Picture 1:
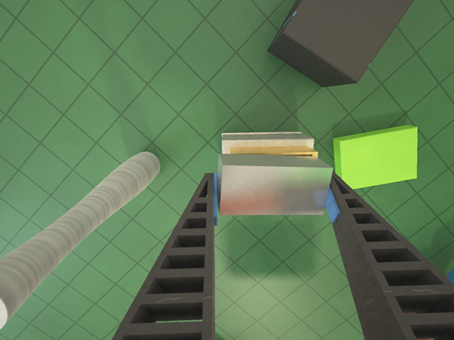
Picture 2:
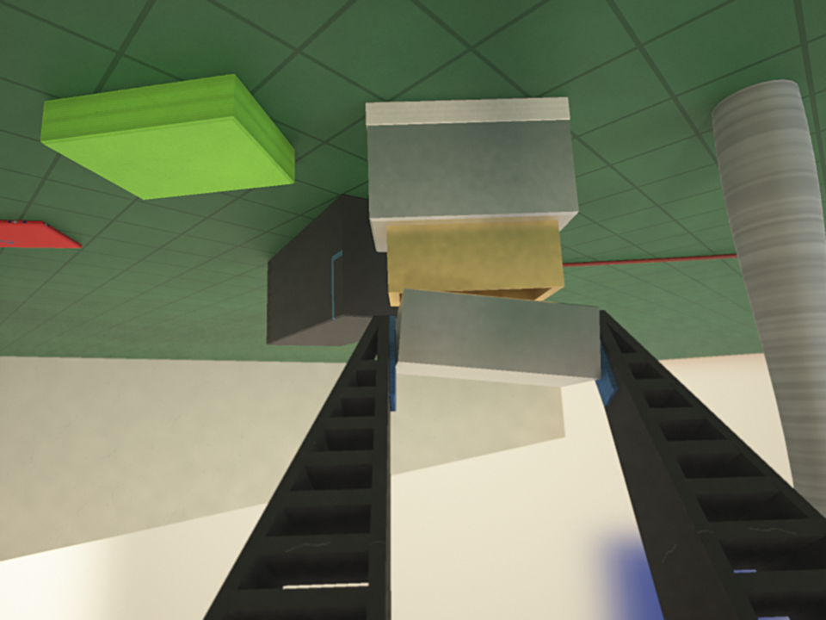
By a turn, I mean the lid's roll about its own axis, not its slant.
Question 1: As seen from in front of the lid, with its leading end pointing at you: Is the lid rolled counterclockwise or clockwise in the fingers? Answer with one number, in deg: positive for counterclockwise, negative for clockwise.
5
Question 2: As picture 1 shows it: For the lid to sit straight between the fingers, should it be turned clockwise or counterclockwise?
Counterclockwise
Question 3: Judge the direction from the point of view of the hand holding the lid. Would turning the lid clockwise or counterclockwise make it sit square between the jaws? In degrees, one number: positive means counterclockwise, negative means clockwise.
5
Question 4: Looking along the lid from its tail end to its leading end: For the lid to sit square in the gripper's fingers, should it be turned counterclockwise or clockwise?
Counterclockwise
